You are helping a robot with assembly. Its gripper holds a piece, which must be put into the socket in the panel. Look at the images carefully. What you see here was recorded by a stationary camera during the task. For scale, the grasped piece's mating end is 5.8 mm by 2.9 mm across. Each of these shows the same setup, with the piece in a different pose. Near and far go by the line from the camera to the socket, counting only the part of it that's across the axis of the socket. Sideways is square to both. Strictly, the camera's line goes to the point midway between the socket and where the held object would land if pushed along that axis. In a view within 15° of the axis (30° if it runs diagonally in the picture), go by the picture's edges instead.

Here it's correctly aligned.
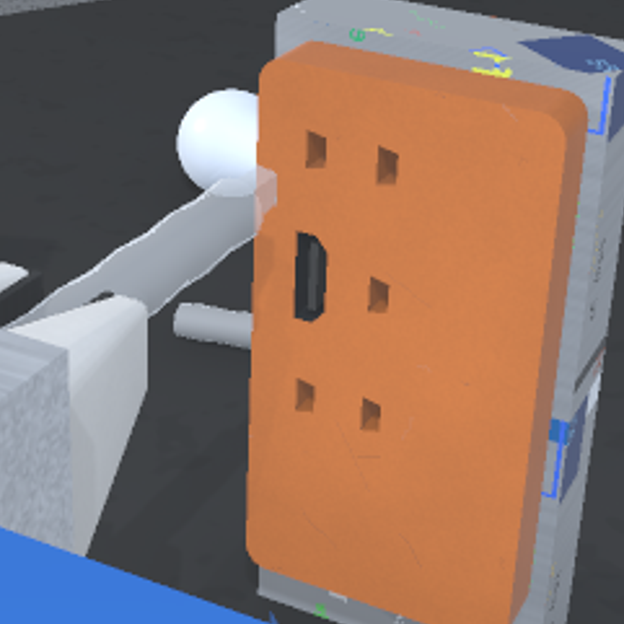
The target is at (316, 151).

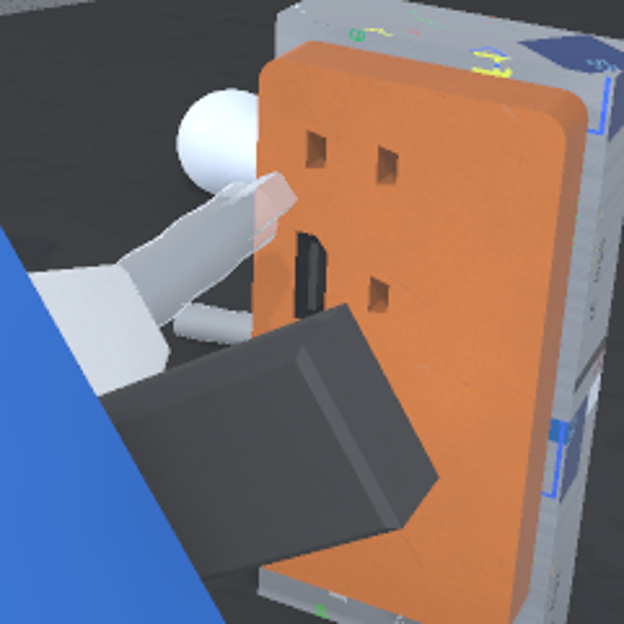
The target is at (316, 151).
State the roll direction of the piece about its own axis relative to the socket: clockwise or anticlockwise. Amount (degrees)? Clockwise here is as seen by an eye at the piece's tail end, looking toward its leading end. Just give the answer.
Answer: anticlockwise, 39 degrees
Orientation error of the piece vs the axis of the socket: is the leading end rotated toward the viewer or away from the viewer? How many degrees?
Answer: 0 degrees
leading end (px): (281, 189)
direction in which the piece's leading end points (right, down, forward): [0.40, -0.34, 0.85]
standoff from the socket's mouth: 18 mm

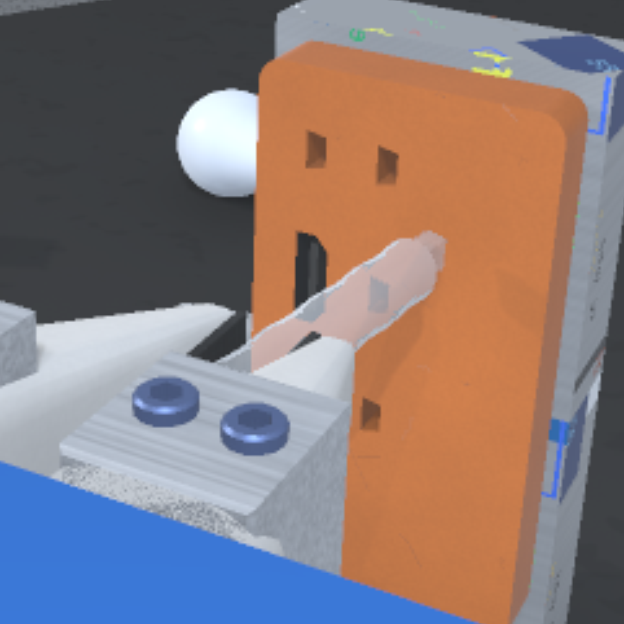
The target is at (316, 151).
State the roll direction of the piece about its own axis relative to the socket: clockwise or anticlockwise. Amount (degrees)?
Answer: 0 degrees
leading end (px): (435, 250)
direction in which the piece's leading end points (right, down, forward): [0.43, -0.25, 0.87]
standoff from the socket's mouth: 3 mm

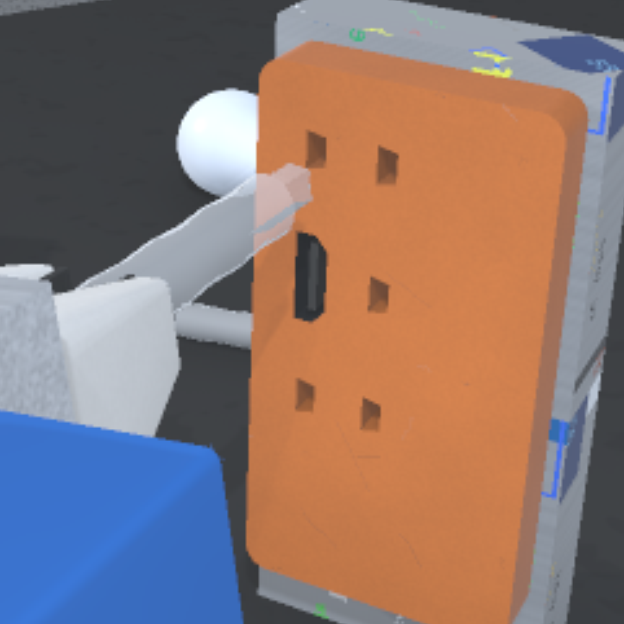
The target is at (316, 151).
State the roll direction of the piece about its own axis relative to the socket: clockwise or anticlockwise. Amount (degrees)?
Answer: anticlockwise, 9 degrees
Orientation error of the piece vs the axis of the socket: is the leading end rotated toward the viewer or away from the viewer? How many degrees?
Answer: toward, 1 degree
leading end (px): (301, 183)
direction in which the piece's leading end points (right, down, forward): [0.44, -0.33, 0.84]
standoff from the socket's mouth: 12 mm

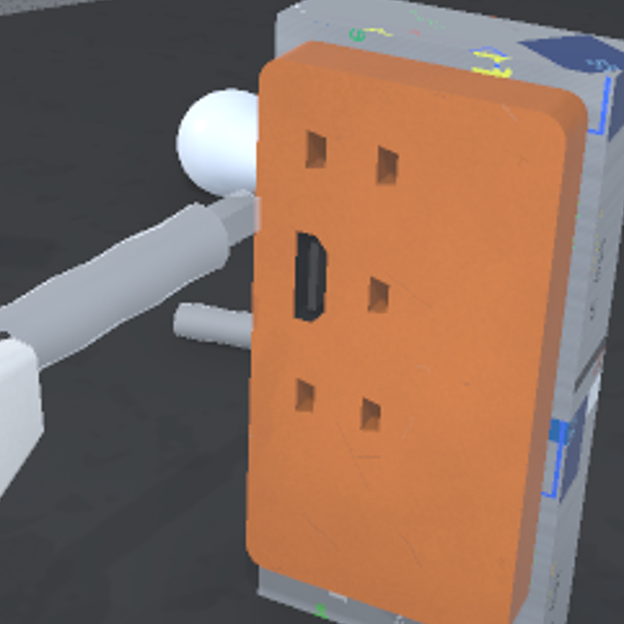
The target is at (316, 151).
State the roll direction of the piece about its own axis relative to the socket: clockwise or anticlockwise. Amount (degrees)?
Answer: 0 degrees
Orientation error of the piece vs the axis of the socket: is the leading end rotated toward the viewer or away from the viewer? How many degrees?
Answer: toward, 11 degrees
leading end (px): (251, 210)
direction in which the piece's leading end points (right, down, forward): [0.58, -0.35, 0.73]
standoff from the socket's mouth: 23 mm

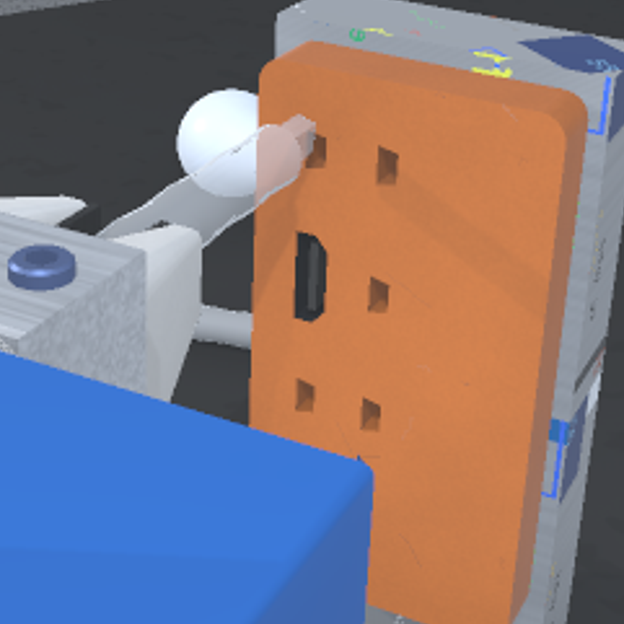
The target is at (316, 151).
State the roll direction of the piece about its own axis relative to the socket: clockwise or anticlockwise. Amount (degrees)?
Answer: clockwise, 6 degrees
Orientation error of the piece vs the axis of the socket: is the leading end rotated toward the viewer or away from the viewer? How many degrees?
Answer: 0 degrees
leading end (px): (305, 134)
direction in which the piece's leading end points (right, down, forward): [0.40, -0.34, 0.85]
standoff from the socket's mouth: 4 mm

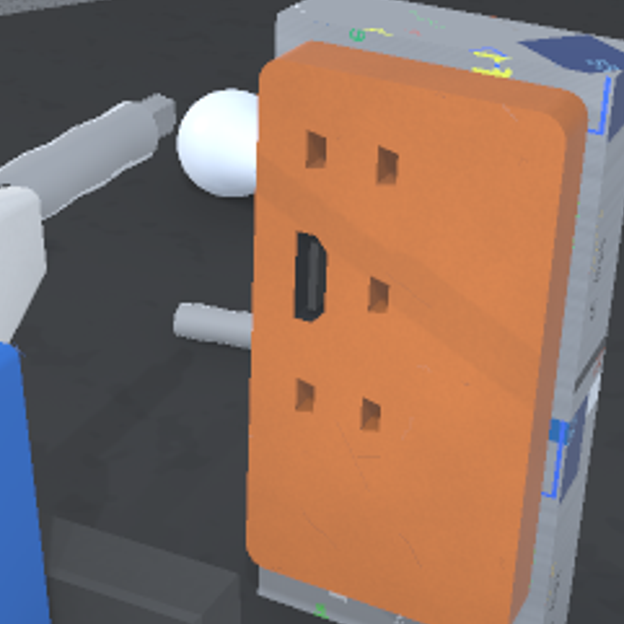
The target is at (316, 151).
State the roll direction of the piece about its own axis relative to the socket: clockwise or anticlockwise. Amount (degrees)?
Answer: clockwise, 2 degrees
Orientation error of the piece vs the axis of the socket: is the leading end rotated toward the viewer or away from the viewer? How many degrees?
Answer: away, 2 degrees
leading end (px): (166, 113)
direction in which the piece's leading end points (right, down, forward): [0.38, -0.33, 0.86]
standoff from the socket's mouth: 3 mm
